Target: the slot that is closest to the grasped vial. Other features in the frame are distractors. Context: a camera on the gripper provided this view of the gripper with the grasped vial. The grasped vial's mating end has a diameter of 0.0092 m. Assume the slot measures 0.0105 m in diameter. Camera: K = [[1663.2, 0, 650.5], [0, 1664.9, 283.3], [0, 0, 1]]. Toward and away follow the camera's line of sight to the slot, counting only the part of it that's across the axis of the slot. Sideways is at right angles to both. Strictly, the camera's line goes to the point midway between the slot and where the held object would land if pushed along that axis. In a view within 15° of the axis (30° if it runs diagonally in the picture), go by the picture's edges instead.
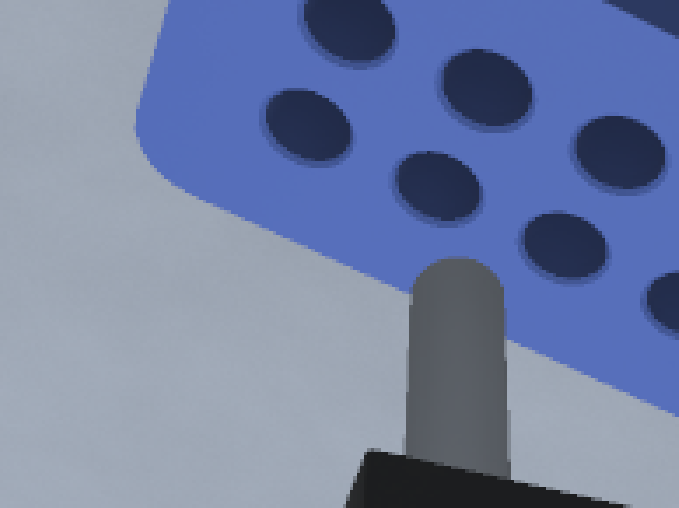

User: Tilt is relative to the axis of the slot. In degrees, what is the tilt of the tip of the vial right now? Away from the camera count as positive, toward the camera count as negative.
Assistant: +11°
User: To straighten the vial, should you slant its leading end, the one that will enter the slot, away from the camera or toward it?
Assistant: toward
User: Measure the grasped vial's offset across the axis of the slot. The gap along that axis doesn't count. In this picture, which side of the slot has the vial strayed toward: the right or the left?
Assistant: It has strayed toward the right.
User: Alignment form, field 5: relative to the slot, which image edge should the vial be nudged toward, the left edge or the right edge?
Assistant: Left edge
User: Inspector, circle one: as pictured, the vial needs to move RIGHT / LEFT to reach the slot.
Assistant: Left
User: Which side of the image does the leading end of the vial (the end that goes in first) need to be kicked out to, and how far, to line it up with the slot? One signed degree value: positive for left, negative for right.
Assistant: -12°
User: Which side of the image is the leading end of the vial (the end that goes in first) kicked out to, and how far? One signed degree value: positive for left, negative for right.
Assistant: 12°
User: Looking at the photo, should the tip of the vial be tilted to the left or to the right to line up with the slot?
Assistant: To the right.
